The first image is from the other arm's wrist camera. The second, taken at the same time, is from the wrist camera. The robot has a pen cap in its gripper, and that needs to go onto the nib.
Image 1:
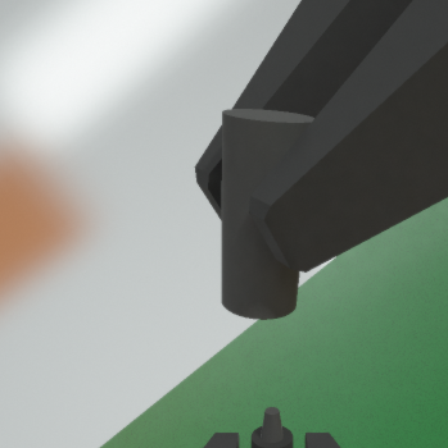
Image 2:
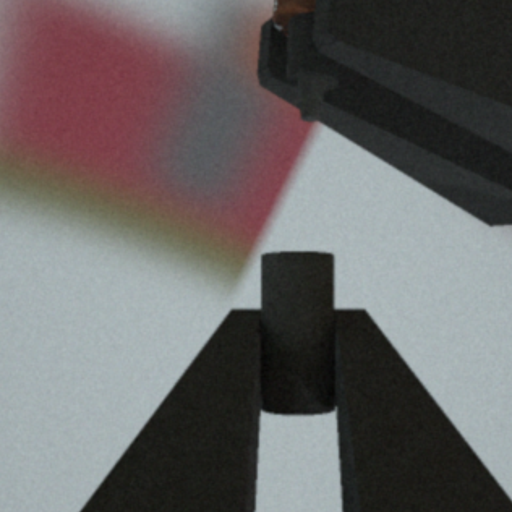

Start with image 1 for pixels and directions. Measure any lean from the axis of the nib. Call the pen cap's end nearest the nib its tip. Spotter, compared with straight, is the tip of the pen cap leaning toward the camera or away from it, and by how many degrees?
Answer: Away from the camera, 4°

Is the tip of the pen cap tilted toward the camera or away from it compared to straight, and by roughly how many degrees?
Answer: Away from the camera, 4°

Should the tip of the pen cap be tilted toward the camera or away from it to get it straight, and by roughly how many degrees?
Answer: Toward the camera, 4°

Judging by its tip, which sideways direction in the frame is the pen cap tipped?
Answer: Left

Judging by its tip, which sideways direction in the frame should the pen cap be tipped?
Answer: Right

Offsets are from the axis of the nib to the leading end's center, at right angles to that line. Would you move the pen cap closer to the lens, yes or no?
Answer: No

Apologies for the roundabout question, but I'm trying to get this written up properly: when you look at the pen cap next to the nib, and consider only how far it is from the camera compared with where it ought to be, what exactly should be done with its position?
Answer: Move it farther from the camera

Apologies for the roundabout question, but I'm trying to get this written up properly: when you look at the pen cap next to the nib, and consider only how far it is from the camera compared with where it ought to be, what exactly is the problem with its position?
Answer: It's too close to the camera

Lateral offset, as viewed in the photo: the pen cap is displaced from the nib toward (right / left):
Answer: Left

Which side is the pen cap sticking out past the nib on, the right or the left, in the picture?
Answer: left

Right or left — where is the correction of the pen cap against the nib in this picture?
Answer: Right
